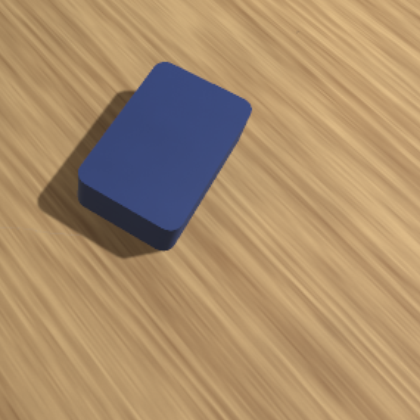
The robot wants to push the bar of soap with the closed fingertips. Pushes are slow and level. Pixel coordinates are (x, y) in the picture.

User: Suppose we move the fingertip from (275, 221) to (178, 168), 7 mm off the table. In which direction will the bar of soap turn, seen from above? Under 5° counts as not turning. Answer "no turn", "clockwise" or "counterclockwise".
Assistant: no turn
